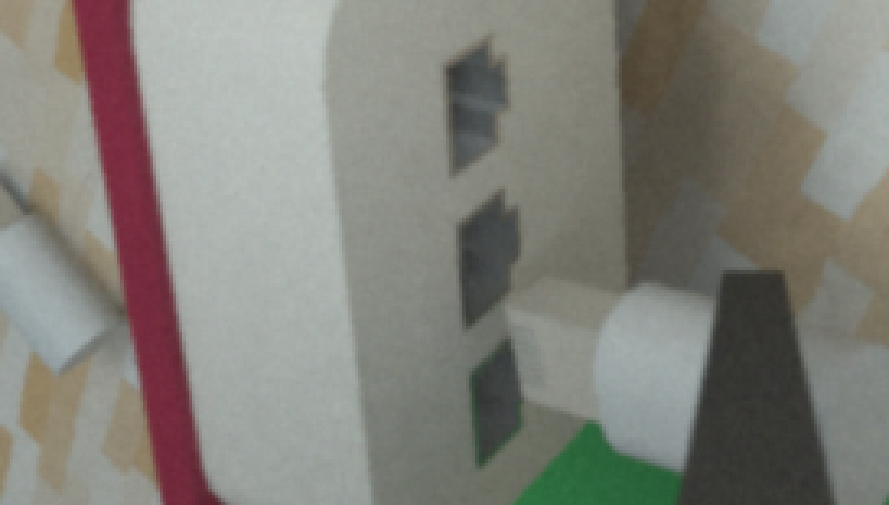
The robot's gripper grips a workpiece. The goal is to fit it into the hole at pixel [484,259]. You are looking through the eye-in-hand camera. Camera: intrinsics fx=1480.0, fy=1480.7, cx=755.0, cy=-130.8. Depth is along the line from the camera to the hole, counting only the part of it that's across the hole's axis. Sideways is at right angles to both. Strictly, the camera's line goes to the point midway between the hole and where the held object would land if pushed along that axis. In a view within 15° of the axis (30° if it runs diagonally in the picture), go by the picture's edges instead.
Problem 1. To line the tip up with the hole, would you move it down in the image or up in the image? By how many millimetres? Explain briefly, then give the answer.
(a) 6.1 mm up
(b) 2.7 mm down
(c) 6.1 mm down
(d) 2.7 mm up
Tip at (532, 336), hole at (484, 259)
Gap along the axis ≈ 5.1 mm
Pushed straight in, it lands at (496, 323)
Its miss has a component of 57.1 px down in the image
Scale that way ≈ 9.34 px/mm
Offset = 57.1 / 9.34 = 6.1 mm
=> a

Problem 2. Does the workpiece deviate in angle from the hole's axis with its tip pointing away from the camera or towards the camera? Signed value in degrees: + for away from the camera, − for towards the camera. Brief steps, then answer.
If it were straight, the workpiece would be seen about 60° from end-on
It's seen about 50° from end-on
Its back end leans 60 - 50 = 10° towards the camera, so its tip points away from the camera
=> +10

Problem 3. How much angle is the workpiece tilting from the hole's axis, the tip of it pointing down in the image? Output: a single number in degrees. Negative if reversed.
+2

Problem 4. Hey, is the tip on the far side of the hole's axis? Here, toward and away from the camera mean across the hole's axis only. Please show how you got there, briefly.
Tip at (532, 336), hole at (484, 259)
Gap along the axis ≈ 5.1 mm
Pushed straight in, it lands at (496, 323)
Its miss has a component of 33.5 px away from the camera
Scale that way ≈ 4.75 px/mm
Offset = 33.5 / 4.75 = 7.1 mm
=> yes

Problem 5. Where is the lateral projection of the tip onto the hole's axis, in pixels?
(521, 271)

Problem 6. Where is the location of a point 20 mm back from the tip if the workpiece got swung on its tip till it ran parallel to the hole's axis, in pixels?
(686, 389)
